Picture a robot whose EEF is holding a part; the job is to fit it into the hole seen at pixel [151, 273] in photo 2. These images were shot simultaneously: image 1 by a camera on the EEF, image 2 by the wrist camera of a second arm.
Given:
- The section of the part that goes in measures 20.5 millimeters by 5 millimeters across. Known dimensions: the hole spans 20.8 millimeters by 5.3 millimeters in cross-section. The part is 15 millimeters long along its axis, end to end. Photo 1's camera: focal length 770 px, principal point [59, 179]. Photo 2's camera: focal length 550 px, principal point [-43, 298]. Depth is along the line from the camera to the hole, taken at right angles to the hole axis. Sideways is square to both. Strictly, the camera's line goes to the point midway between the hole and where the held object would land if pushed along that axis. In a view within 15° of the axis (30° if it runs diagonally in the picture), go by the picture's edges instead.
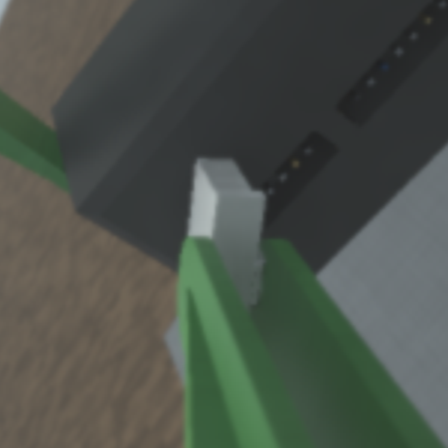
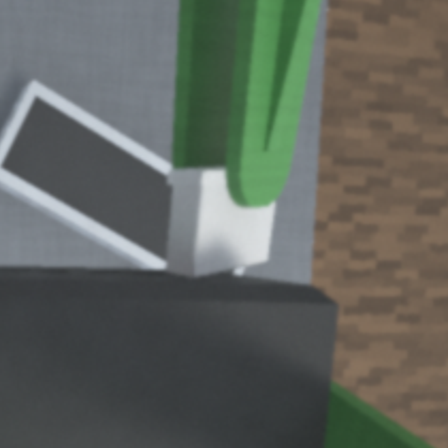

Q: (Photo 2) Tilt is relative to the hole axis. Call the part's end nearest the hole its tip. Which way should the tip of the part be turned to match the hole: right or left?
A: Right
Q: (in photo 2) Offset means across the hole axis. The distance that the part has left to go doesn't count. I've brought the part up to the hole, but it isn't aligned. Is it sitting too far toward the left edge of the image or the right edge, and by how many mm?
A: The right edge, 10.1 mm
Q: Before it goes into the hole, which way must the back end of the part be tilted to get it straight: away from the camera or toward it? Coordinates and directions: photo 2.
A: The back end must be tilted 9° away from the camera.
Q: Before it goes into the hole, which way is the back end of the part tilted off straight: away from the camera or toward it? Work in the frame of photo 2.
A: The back end is tilted 9° toward the camera.
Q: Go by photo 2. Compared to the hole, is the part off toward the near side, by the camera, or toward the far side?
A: Toward the near side, 1.7 mm.
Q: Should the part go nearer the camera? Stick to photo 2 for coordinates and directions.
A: No
